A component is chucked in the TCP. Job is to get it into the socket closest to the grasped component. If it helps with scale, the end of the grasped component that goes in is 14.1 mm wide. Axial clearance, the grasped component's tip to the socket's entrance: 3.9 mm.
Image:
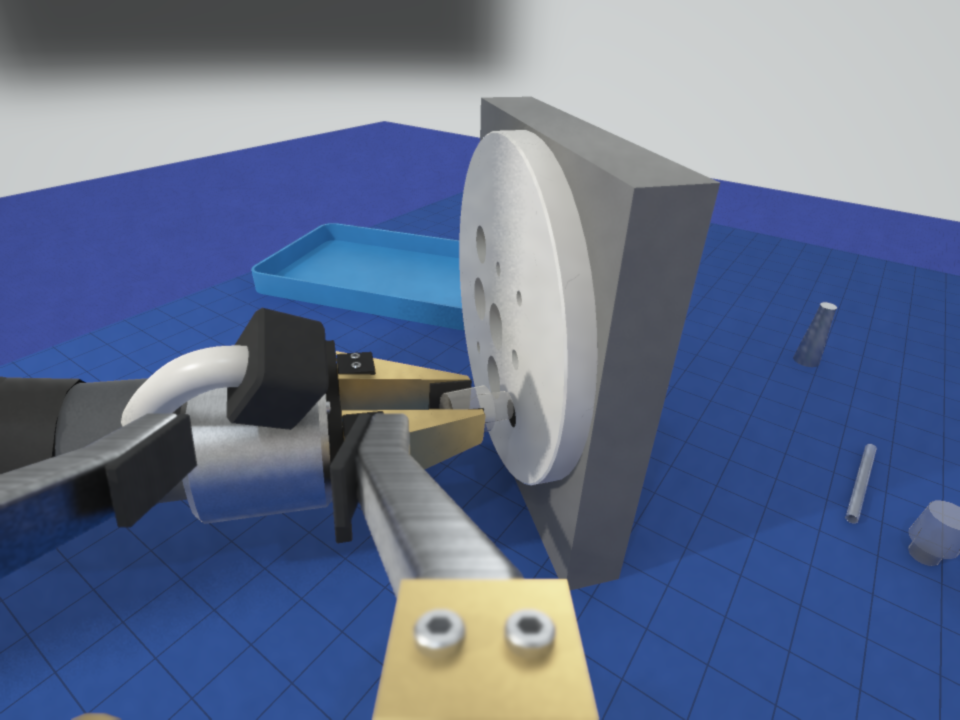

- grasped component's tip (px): (507, 405)
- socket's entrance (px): (511, 413)
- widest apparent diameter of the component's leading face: 27 px
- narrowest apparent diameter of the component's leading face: 11 px
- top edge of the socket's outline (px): (509, 399)
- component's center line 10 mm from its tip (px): (488, 407)
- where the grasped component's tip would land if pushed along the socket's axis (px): (514, 404)
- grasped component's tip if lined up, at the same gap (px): (504, 414)
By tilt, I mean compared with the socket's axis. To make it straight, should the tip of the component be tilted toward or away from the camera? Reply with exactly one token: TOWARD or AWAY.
TOWARD
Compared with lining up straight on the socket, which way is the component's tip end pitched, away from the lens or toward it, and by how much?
Away from the lens, 10°
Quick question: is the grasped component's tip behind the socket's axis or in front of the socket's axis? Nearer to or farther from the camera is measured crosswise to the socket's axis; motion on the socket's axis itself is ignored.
in front
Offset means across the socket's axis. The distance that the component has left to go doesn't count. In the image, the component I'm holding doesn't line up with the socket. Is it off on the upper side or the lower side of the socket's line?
upper
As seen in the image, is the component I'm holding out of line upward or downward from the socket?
upward
